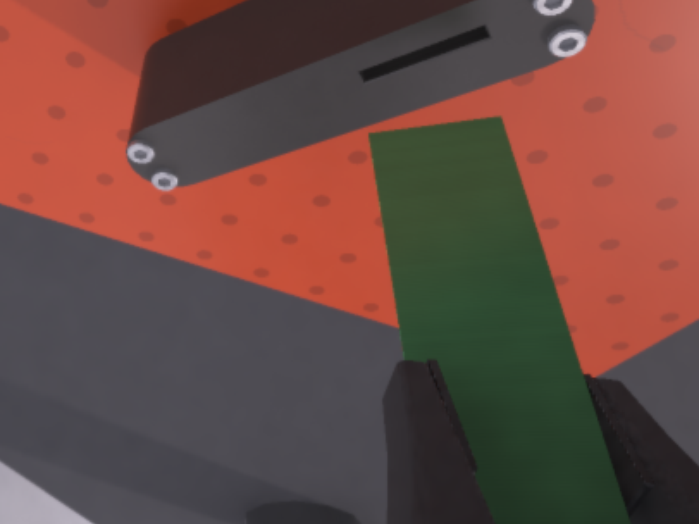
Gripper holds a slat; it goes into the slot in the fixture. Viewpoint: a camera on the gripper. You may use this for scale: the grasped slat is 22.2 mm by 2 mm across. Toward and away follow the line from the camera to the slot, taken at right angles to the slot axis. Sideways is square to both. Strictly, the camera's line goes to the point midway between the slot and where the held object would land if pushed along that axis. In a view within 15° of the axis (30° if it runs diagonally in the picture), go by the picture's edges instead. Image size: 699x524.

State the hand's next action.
Swing the slat's rear end 2° left and 3° towards the camera, pivoting on its tip. Roll it 18° counterclockwise, as seen from its rear end. Move the slat 0.0050 m towards the camera. Then slide it straight in.
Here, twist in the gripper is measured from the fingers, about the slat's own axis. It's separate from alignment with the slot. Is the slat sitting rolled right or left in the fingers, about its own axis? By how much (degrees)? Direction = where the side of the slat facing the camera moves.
20° left
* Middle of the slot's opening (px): [421, 56]
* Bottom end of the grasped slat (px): [433, 127]
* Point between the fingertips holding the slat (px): [497, 386]
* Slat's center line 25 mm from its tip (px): [460, 242]
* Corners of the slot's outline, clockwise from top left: [358, 72], [484, 26], [489, 38], [364, 83]
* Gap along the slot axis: 0.0140 m
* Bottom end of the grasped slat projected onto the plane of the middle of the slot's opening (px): [424, 76]
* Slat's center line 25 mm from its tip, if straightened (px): [452, 238]
